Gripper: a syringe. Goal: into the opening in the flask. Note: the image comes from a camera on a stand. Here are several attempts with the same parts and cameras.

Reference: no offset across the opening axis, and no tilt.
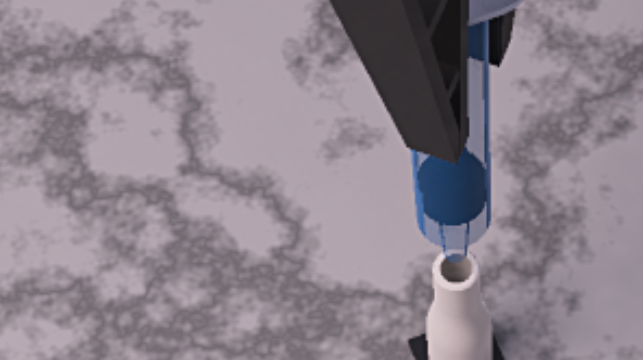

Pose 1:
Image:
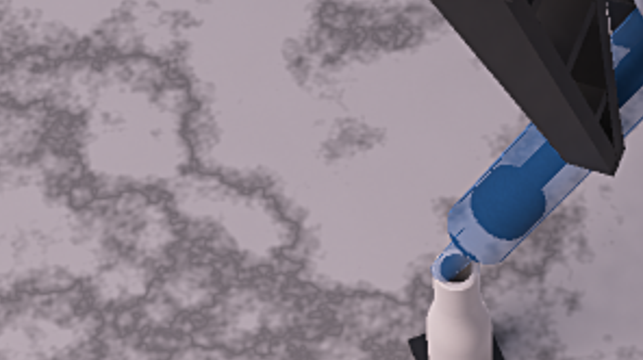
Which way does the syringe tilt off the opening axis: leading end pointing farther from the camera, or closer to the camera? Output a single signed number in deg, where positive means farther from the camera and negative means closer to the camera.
-6
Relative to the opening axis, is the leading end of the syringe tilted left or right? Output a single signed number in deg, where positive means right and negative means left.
-29
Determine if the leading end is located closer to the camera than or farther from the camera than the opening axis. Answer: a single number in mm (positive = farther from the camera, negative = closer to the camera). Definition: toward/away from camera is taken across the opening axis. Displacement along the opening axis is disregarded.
-1.5

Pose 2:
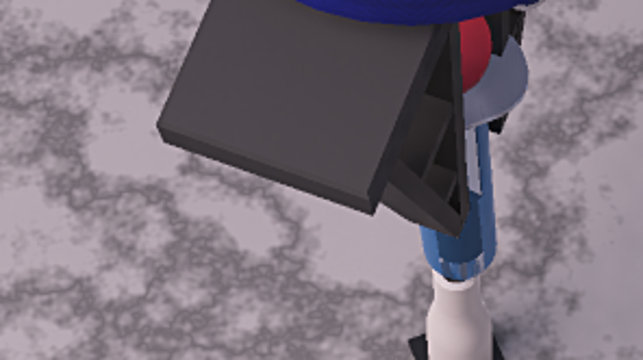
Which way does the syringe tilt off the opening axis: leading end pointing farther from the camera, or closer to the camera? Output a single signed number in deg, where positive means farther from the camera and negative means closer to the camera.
8
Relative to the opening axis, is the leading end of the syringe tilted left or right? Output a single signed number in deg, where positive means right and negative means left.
2
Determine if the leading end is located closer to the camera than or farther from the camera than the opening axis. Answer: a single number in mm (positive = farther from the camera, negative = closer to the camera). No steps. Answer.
-0.5

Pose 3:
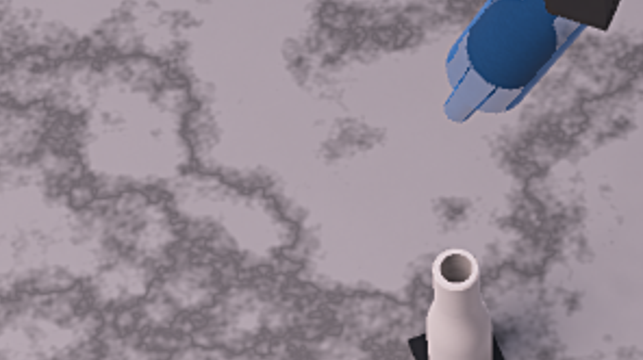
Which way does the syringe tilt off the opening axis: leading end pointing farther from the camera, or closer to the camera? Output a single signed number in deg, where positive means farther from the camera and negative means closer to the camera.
7
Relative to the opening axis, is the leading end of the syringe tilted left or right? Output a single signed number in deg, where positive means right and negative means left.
-19
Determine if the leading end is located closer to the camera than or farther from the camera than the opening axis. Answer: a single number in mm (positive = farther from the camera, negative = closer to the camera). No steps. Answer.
-4.8

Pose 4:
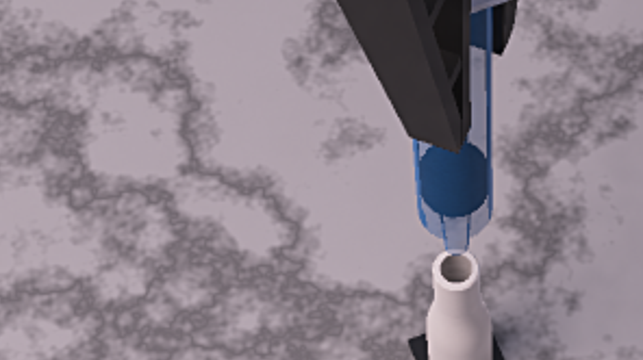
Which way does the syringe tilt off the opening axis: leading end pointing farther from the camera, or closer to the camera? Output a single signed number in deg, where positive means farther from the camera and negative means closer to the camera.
0
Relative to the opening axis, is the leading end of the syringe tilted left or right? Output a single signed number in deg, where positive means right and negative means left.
0
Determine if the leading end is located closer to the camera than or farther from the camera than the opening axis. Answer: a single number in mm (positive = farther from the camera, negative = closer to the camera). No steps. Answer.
0.1

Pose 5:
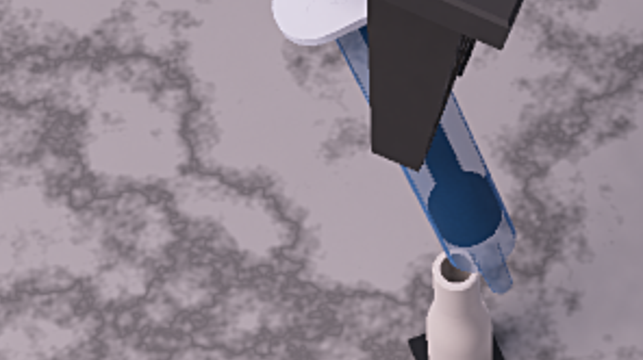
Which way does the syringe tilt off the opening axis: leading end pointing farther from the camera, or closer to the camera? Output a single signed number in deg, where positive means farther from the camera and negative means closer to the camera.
-7
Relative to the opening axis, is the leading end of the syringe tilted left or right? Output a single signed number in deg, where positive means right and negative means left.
14
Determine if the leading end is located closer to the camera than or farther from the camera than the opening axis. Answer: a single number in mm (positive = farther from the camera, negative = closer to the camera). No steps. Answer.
-3.7

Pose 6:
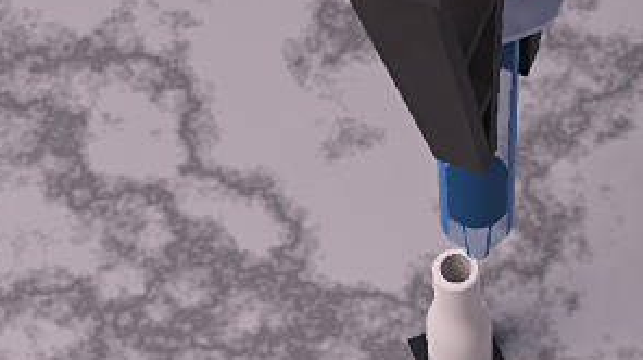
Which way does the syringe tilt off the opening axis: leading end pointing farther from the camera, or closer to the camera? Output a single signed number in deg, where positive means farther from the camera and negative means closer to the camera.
2
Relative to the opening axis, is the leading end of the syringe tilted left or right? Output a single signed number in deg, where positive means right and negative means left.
0
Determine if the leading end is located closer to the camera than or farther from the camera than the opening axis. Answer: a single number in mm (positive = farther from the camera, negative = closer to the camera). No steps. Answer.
0.4
